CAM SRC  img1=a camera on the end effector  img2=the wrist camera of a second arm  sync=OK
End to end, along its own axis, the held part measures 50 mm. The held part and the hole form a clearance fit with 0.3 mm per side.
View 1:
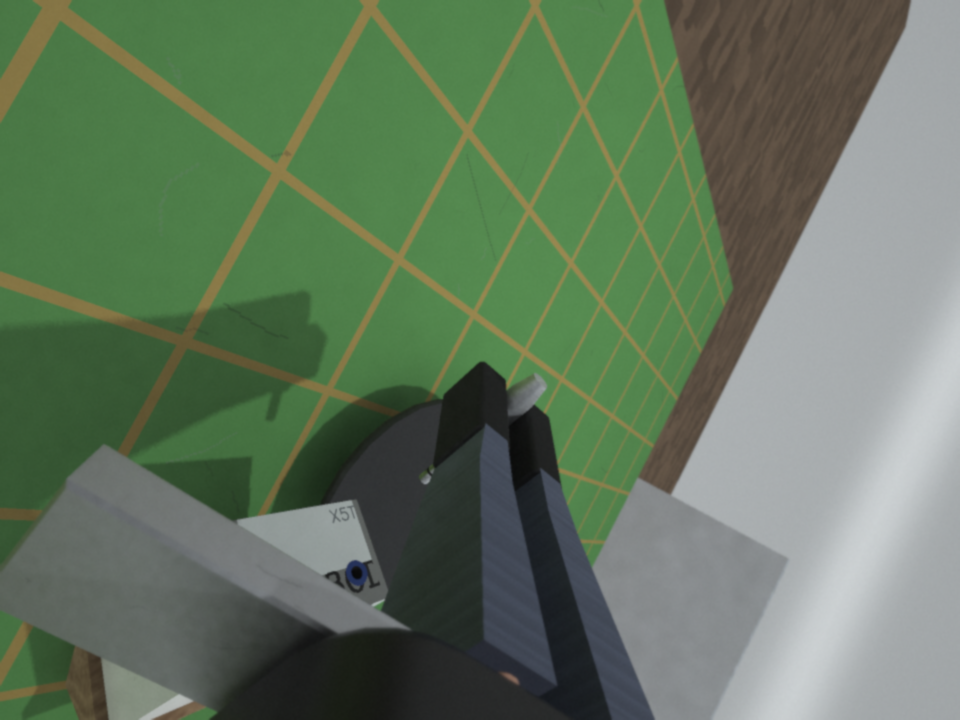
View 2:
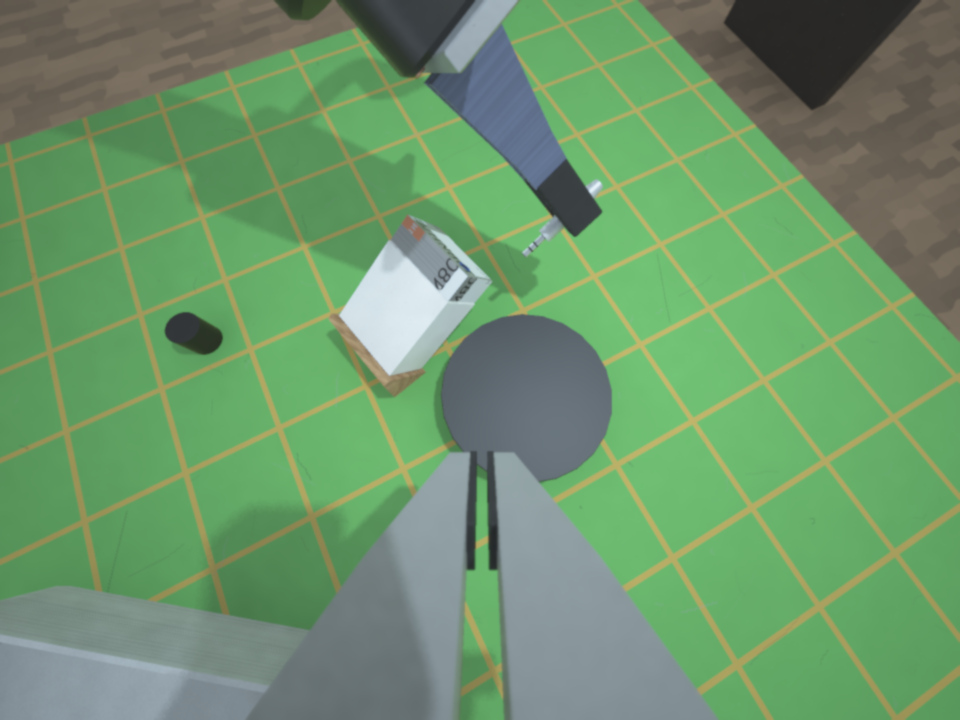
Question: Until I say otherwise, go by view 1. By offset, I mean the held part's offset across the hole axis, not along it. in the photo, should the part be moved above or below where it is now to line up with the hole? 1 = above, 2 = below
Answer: 2
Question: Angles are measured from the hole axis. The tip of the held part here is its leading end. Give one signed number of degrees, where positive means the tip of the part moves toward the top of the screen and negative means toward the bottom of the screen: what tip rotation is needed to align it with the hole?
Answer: 4.3
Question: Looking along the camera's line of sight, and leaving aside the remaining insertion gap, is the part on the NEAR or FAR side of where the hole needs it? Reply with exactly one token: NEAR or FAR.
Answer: FAR
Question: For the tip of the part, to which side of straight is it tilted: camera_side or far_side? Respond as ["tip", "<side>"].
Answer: ["tip", "camera_side"]
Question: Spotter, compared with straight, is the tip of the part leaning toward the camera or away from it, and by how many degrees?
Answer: Toward the camera, 6.2°
